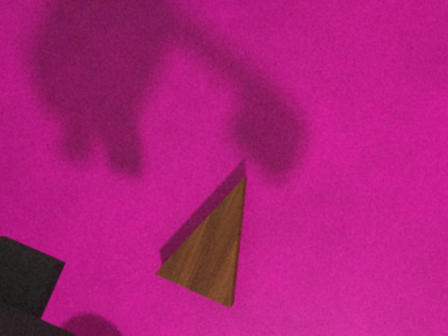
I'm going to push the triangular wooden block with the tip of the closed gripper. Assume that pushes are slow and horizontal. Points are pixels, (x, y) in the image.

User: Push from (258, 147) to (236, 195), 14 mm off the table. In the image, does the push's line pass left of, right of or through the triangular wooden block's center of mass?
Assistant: Through it

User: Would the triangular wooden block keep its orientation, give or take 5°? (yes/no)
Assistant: yes
